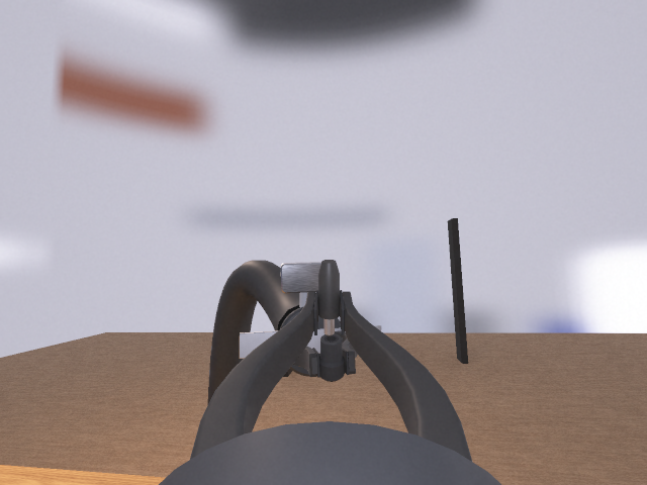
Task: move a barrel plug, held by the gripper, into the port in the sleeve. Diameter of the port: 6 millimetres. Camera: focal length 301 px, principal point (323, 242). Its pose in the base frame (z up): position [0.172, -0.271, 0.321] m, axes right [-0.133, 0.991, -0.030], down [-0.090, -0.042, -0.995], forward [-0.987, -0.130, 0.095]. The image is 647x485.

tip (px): (329, 334)
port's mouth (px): (331, 338)
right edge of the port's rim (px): (336, 338)
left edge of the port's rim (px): (326, 338)
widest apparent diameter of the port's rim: 10 px
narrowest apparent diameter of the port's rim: 5 px
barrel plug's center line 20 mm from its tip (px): (329, 298)
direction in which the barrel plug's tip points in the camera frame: [0.01, 0.98, 0.20]
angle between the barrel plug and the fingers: 90°
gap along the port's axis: 11.0 mm
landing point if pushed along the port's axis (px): (329, 352)
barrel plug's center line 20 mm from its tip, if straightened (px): (329, 298)
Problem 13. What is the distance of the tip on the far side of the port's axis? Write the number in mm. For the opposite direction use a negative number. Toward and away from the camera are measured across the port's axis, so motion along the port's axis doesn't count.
-15.1
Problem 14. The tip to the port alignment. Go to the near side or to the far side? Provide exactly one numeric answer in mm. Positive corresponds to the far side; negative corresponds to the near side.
15.1
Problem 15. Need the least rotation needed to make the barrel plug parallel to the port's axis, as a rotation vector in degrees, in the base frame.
[0, 0, 0]
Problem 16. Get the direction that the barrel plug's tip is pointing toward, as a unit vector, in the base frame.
[-0.28, -0.06, -0.96]
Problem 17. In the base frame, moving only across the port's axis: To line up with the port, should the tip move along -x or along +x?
-x
